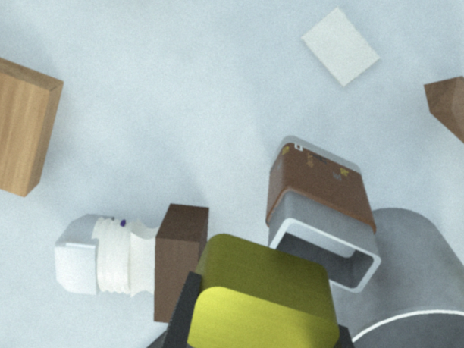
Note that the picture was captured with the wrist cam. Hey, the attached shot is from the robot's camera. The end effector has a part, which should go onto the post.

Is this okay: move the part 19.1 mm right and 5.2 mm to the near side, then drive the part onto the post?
Not yet. Swing the part's back end 3° left, pivoting on its leading end. Roll it 3° clockwise, as seen from its back end. Then make that move, and slide it straight on.

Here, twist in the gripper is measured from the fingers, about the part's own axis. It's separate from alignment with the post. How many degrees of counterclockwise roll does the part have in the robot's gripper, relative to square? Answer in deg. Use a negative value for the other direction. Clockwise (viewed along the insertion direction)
0
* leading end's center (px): (261, 275)
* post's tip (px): (323, 256)
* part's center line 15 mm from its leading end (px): (261, 310)
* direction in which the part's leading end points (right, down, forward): [-0.01, -0.40, 0.92]
